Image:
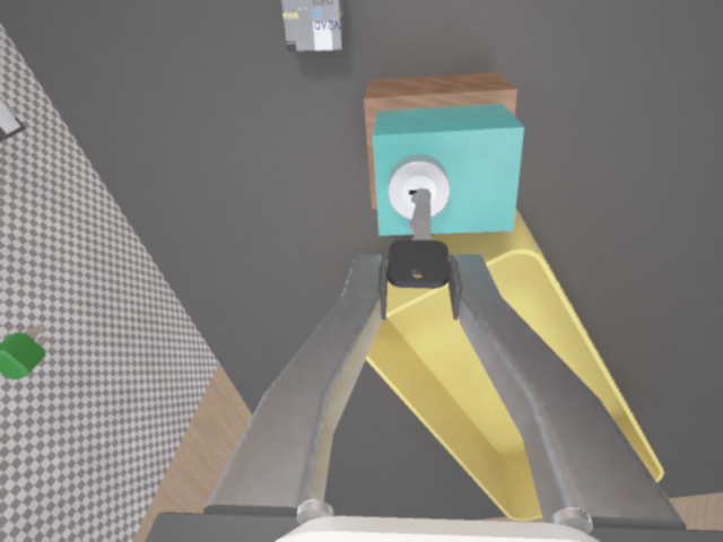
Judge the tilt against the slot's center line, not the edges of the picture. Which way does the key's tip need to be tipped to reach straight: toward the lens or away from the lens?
Away from the lens, by 13°.

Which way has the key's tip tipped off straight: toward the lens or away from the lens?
Toward the lens, by 13°.

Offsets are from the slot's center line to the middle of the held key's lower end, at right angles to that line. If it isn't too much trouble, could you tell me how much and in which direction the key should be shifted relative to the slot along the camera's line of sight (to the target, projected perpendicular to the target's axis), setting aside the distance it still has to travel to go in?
4.7 mm away from the camera

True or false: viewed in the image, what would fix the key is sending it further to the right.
False

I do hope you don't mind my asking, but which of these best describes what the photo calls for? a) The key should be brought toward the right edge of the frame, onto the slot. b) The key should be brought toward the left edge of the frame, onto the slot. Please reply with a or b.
b

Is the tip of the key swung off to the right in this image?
Yes.

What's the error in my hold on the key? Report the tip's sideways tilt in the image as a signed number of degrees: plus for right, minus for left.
4°
